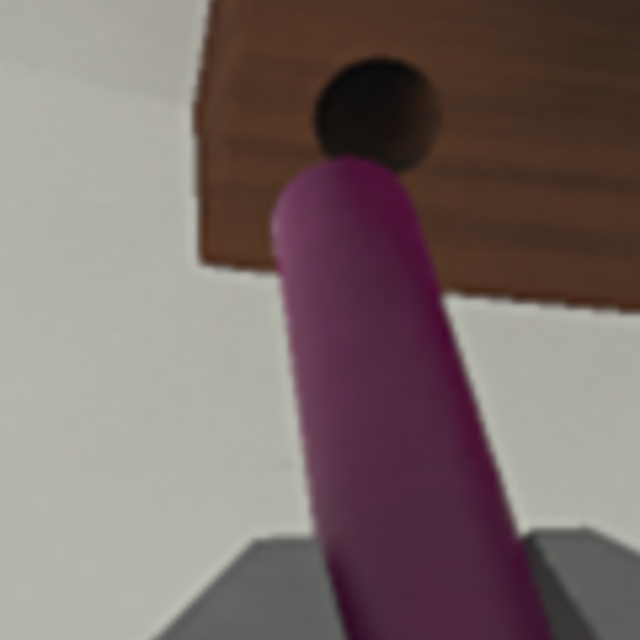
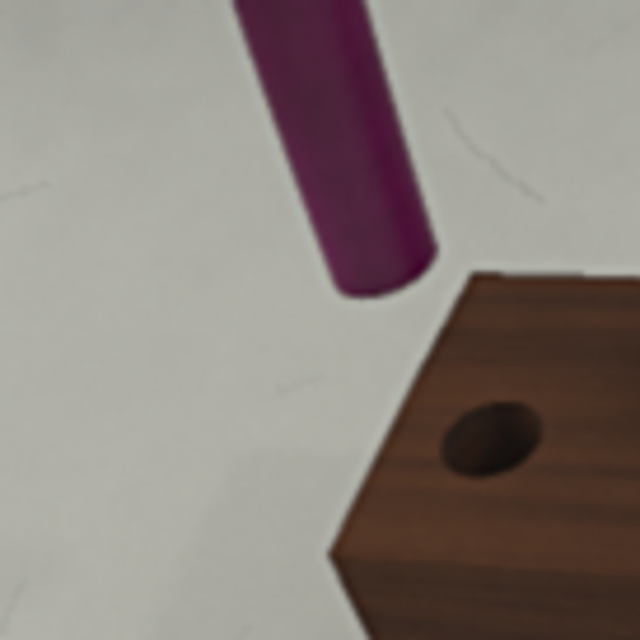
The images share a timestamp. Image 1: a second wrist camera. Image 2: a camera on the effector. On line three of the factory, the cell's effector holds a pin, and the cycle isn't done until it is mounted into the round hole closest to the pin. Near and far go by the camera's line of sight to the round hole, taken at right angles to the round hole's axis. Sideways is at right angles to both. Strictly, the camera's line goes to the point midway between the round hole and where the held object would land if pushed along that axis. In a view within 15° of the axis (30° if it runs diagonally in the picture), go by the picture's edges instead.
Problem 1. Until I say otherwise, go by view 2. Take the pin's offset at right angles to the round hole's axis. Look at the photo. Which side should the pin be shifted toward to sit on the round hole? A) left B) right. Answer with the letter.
B
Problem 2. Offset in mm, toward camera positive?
-1.8 mm
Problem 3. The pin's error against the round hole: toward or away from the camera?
Away
